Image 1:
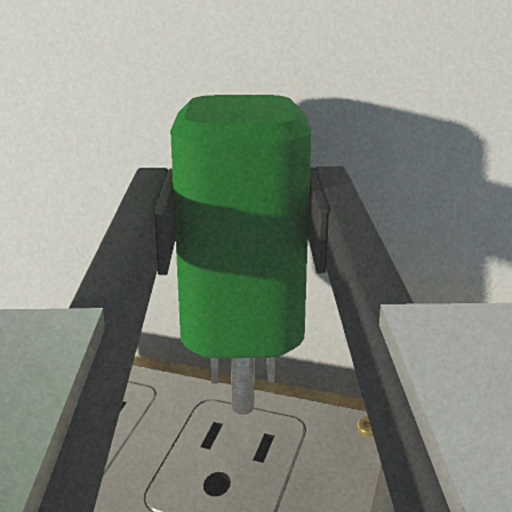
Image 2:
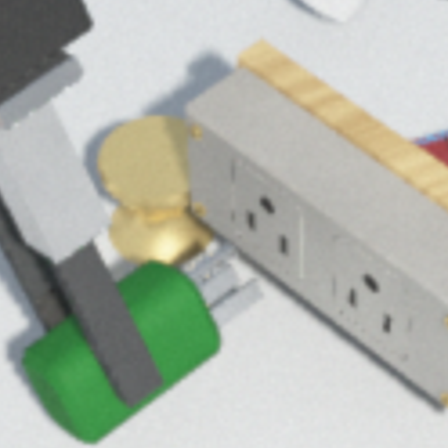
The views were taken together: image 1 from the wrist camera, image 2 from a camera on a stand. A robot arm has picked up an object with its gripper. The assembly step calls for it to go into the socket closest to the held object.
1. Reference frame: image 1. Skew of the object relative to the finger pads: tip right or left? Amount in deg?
0°

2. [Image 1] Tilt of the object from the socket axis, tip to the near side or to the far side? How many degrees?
4° to the near side

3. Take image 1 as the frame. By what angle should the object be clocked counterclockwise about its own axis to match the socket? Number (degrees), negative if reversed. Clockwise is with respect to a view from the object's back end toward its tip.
-23

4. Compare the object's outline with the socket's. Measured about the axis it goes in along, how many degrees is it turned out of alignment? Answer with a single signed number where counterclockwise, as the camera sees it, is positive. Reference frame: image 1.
+23 degrees

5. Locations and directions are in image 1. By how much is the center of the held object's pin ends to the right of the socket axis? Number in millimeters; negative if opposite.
6.1

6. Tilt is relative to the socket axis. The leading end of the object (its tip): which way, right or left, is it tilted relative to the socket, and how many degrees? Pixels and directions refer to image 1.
Left, 8°

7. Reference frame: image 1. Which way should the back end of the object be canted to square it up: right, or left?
It should be canted left.

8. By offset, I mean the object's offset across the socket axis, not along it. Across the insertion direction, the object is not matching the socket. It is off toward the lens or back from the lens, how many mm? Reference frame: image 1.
Back from the lens, 8.9 mm.

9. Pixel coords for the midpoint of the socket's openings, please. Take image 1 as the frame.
(228, 460)

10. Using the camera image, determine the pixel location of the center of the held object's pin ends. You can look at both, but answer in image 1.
(243, 390)

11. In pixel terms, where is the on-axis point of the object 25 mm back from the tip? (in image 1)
(242, 292)

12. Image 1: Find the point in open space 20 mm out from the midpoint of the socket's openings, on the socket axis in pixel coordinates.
(213, 391)

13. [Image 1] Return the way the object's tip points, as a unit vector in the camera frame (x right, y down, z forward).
[0.00, 0.94, 0.33]

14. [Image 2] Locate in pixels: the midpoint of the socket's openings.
(267, 220)

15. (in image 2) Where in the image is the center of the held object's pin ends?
(240, 264)

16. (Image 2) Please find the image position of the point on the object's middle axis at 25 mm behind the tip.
(168, 317)

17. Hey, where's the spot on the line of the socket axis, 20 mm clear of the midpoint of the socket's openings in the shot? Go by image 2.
(213, 258)

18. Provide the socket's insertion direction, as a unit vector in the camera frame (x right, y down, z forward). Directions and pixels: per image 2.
[0.74, -0.51, 0.45]

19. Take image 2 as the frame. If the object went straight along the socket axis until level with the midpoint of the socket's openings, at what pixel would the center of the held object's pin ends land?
(266, 245)

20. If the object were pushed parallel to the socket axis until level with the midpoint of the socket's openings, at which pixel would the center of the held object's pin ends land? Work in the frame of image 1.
(248, 422)
